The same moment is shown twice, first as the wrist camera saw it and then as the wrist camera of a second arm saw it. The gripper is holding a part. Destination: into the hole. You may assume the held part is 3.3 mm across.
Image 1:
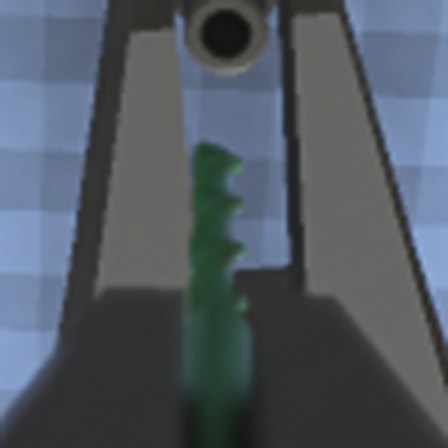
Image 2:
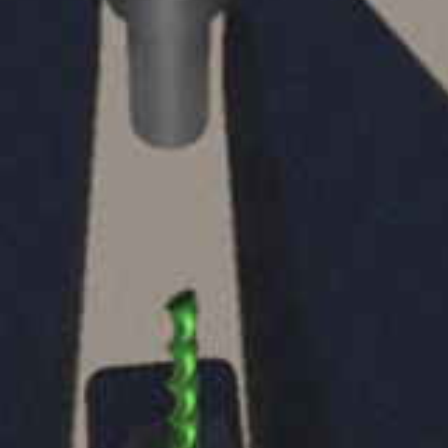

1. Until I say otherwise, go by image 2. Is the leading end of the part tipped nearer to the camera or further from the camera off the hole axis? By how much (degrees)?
nearer, 1°

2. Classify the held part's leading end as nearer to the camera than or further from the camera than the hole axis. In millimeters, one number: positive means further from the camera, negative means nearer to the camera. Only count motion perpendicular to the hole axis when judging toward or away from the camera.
-0.6

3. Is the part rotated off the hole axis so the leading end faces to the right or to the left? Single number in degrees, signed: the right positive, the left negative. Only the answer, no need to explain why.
0
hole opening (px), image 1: (226, 34)
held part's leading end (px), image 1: (217, 157)
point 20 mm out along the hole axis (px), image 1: (228, 112)
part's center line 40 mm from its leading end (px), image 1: (214, 410)
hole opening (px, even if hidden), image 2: (169, 119)
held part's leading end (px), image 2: (180, 299)
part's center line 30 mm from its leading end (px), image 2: (183, 434)
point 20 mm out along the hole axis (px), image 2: (171, 250)
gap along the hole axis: 27.7 mm
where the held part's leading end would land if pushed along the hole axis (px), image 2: (179, 124)
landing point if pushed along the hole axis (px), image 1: (215, 42)
